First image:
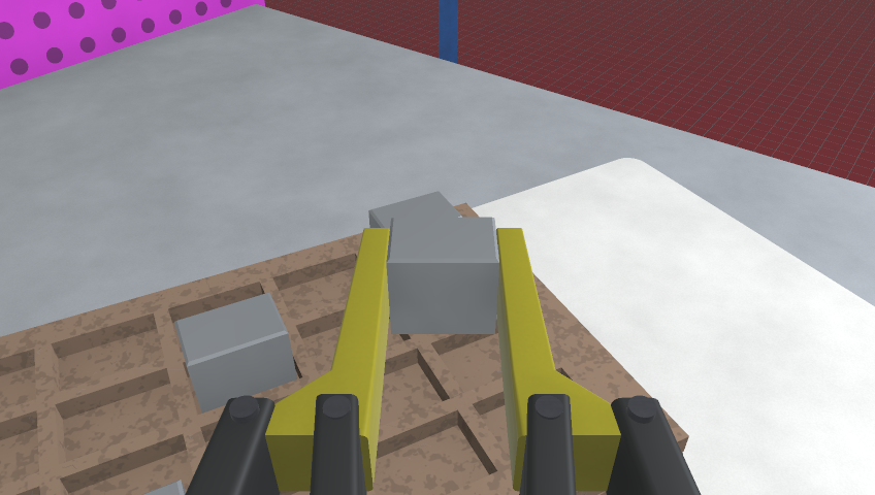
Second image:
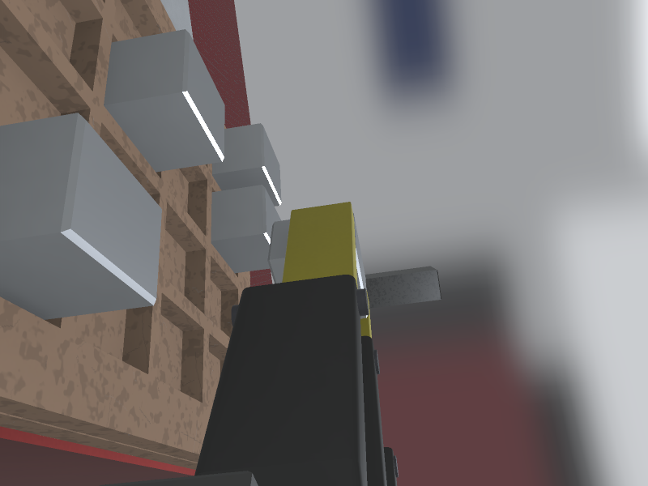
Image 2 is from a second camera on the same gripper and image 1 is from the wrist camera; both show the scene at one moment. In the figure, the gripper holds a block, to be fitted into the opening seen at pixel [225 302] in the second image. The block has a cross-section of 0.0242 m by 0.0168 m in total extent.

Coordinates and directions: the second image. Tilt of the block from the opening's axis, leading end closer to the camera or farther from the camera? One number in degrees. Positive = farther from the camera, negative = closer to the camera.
0
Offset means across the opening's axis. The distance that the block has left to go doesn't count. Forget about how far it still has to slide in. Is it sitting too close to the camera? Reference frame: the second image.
Yes
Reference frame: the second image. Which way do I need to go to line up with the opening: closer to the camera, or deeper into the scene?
Deeper into the scene.
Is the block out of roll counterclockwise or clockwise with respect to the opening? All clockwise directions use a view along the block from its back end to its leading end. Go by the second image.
Clockwise
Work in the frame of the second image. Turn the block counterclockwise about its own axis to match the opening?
Yes
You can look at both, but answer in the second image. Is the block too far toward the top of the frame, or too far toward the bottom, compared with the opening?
Too far toward the top
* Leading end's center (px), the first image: [443, 311]
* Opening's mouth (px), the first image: [491, 350]
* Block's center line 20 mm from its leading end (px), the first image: [442, 246]
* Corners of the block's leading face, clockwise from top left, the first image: [397, 290], [488, 290], [491, 333], [394, 334]
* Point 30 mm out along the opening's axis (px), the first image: [496, 263]
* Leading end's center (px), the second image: [279, 275]
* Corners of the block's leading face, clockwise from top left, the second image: [272, 225], [290, 287], [287, 324], [267, 260]
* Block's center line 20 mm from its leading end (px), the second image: [352, 265]
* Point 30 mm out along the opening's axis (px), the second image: [323, 289]
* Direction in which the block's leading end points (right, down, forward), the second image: [-0.99, 0.14, 0.10]
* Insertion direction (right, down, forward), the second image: [-0.99, 0.13, 0.10]
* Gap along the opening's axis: 20 mm
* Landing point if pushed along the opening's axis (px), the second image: [208, 284]
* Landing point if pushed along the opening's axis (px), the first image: [443, 368]
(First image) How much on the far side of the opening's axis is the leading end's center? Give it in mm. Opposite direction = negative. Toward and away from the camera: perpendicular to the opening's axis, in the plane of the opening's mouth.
-7
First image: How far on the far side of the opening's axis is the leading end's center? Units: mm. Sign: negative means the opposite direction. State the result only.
-7
